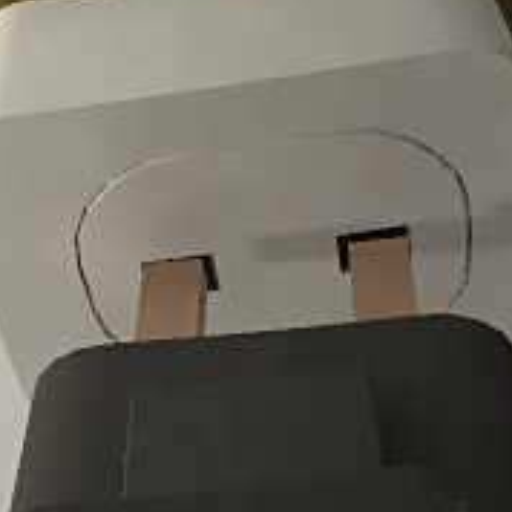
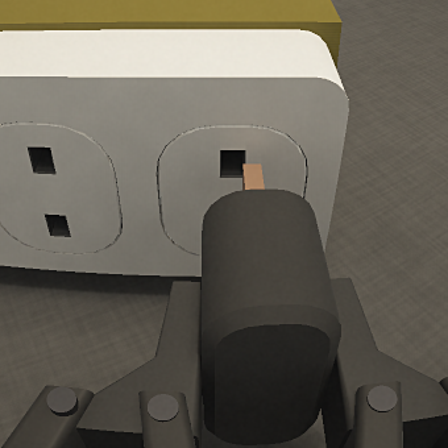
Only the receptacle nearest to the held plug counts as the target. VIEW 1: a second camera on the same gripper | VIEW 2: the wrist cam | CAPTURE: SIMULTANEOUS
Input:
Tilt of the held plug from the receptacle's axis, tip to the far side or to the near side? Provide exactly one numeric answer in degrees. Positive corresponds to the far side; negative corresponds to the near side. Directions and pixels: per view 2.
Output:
+3
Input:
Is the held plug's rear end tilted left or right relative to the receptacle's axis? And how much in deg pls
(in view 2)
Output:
Right, 1°
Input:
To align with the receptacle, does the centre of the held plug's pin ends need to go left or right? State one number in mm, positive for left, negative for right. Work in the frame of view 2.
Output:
+4
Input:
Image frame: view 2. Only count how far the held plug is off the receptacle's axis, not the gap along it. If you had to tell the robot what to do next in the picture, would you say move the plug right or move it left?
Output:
I'd say move it left.
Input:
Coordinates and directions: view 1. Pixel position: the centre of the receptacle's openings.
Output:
(277, 263)
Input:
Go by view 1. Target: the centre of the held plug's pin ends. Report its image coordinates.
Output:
(276, 261)
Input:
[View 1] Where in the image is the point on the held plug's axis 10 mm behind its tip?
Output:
(277, 328)
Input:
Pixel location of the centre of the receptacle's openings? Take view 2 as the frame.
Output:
(231, 199)
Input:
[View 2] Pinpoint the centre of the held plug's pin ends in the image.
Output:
(249, 211)
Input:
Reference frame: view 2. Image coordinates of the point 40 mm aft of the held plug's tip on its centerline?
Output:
(262, 350)
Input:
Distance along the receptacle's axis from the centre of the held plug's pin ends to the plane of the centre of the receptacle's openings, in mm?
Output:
4 mm
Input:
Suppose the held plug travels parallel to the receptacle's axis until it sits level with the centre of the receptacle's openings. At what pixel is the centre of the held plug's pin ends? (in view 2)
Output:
(248, 199)
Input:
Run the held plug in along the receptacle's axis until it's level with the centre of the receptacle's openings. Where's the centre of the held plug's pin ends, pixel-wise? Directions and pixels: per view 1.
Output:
(274, 236)
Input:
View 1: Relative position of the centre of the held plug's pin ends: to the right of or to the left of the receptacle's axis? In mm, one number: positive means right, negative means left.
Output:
0
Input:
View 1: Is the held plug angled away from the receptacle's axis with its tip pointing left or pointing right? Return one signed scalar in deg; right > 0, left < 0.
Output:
+3
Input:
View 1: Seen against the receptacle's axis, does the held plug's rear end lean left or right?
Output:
Left
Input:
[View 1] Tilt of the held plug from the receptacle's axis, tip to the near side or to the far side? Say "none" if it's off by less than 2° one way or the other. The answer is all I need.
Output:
none
